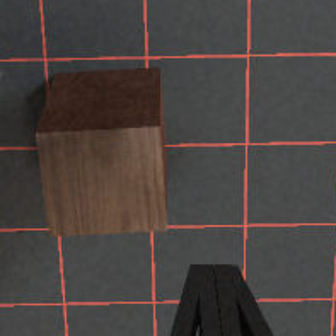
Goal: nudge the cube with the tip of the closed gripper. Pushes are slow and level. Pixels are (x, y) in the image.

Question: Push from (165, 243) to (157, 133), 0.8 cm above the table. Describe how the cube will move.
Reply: It slides, and turns counterclockwise by about 20° (seen from above).
